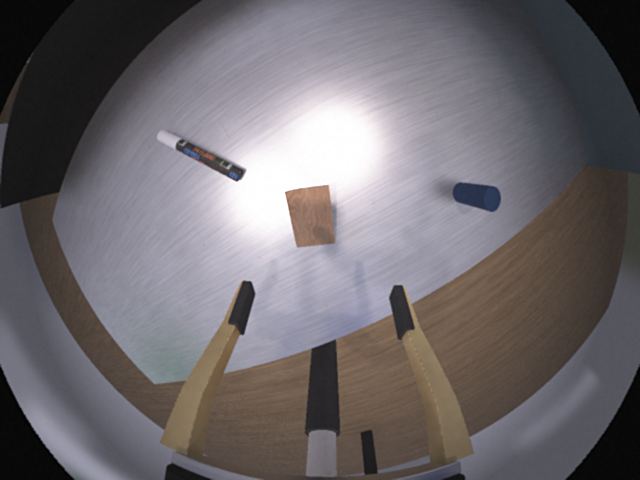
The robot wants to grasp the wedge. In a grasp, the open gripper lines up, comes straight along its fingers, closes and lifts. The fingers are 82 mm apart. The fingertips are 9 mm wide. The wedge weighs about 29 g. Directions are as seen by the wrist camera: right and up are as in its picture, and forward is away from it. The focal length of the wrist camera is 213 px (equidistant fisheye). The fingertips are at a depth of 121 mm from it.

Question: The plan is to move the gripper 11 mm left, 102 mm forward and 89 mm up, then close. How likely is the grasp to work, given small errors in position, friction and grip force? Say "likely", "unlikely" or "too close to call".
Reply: likely

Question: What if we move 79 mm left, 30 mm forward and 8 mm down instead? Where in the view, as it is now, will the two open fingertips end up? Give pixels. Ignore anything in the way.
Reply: (179, 283) and (269, 293)

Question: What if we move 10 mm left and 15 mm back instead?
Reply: (228, 292) and (381, 299)
